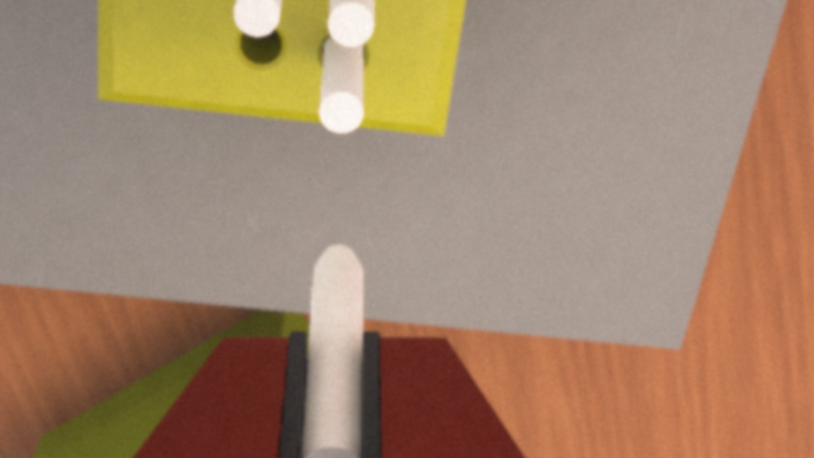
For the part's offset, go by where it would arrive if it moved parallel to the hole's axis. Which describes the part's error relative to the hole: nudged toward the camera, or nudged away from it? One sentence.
It's nudged away from the camera.
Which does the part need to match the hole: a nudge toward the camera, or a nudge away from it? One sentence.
It needs a nudge toward the camera.
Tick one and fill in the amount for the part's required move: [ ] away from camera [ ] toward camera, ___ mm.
Toward camera, 4 mm
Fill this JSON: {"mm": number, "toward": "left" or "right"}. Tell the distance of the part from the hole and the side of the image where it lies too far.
{"mm": 9, "toward": "right"}
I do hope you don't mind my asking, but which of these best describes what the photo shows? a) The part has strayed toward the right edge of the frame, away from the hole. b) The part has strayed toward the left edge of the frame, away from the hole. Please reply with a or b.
a
